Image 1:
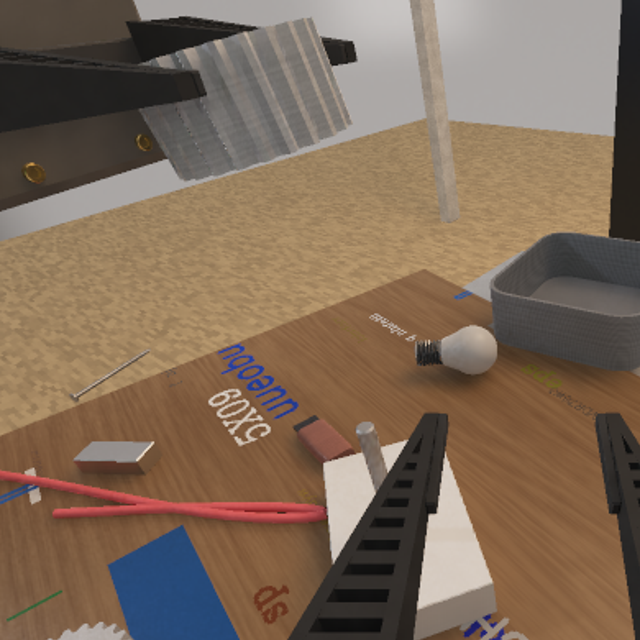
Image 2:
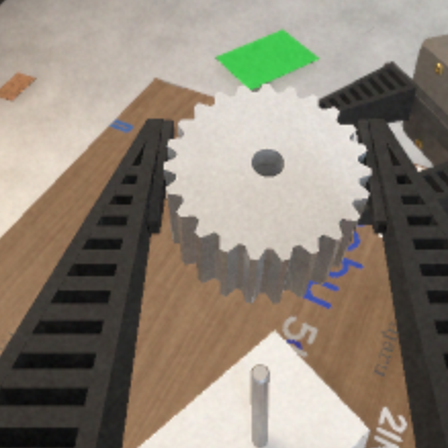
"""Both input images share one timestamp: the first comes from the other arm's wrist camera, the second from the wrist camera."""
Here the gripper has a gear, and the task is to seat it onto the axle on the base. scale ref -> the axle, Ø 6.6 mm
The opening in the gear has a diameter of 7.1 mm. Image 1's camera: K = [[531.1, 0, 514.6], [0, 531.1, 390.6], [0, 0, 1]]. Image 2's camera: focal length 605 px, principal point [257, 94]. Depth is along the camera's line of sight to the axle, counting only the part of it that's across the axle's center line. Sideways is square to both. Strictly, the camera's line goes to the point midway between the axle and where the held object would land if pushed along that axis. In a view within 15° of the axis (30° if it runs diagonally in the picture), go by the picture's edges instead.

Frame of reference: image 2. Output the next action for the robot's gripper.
Swing the gear's upper end 3 deg left and 10 deg away from the camera, pivoting on its leading end. Move the gear 3.4 mm away from the camera. Then guide it straight on.
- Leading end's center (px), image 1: [269, 148]
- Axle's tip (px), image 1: [364, 426]
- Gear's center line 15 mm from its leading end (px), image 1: [236, 81]
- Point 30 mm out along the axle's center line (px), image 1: [342, 355]
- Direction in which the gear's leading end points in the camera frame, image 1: [0.23, 0.78, 0.59]
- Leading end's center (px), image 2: [261, 213]
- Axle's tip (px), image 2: [260, 372]
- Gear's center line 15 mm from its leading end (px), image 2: [265, 180]
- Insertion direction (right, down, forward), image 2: [0.00, 0.76, 0.66]
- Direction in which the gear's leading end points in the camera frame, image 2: [-0.06, 0.63, 0.77]
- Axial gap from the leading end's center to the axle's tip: 91.4 mm
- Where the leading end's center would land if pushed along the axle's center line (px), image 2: [260, 382]
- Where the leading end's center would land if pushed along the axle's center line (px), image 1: [356, 424]
